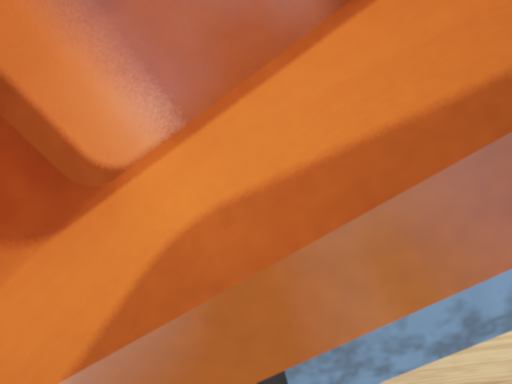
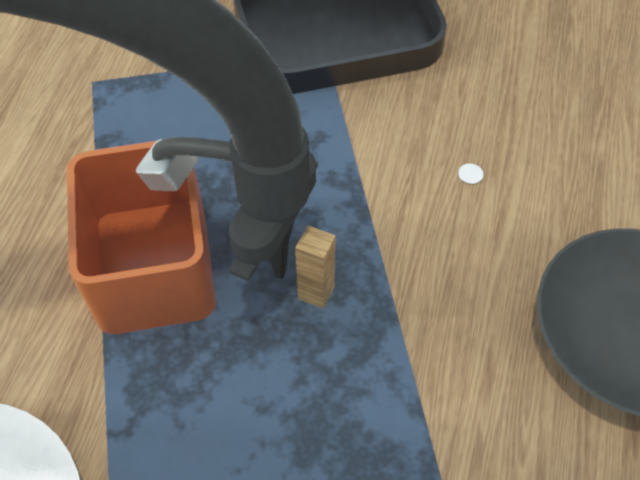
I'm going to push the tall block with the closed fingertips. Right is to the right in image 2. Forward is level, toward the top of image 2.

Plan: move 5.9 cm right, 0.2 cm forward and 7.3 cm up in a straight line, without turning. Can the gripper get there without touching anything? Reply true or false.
false
